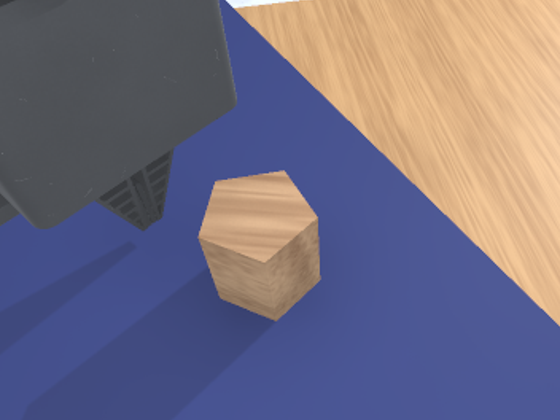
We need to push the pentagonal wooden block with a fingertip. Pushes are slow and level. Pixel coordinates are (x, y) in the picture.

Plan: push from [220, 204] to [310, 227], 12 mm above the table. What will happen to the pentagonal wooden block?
It slides, and turns clockwise by about 55° (seen from above).
